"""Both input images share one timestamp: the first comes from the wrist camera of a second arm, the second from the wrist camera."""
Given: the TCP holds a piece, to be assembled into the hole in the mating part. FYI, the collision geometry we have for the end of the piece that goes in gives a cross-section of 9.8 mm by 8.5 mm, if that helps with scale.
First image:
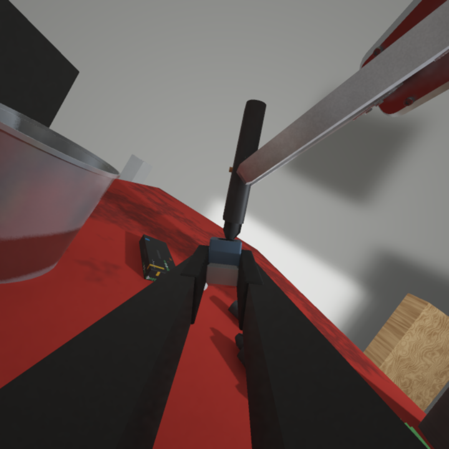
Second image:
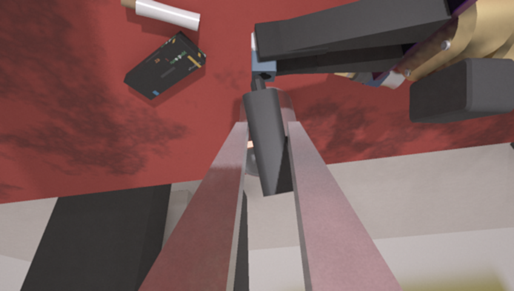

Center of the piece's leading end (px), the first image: x=228, y=238
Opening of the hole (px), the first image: x=226, y=239
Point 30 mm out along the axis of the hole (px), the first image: x=232, y=183
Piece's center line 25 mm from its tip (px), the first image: x=237, y=193
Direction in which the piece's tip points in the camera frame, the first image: [-0.18, 0.96, 0.20]
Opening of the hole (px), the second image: x=263, y=76
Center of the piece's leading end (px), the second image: x=256, y=76
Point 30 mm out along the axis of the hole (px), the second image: x=263, y=128
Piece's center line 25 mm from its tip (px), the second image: x=264, y=118
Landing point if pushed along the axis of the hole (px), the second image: x=256, y=75
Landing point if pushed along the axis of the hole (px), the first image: x=228, y=239
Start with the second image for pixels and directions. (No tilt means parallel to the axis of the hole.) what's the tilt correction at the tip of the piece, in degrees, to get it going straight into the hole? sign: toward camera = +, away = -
+4°
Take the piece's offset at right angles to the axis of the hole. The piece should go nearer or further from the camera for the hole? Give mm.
Further, 1.6 mm.
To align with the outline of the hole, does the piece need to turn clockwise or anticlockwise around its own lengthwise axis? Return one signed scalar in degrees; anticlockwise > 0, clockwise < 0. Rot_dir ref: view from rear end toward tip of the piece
-3
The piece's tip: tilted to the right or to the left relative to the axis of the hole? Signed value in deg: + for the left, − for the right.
10
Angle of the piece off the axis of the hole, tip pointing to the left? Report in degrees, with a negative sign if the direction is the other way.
10
